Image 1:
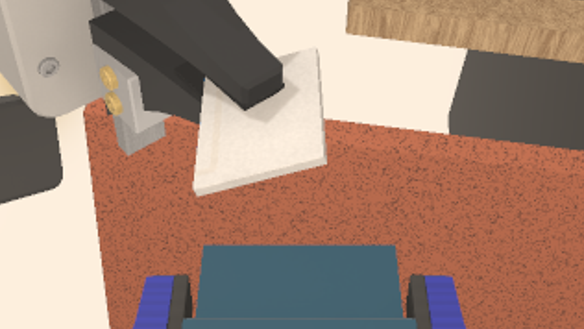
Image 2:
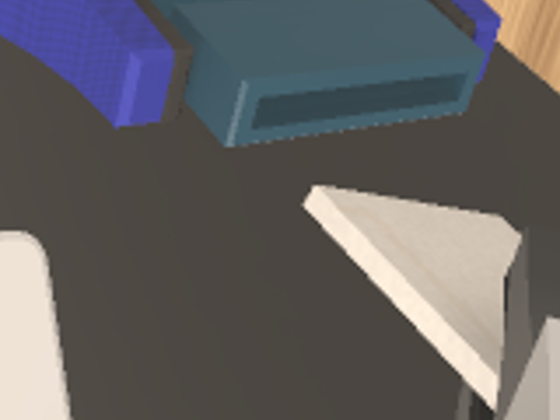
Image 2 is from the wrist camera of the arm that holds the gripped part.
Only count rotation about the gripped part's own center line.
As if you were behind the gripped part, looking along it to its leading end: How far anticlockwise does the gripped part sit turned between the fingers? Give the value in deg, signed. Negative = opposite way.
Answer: -18
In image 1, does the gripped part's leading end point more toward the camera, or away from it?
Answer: Toward
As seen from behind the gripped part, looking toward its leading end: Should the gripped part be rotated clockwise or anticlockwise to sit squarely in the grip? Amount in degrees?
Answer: Anticlockwise, 18°
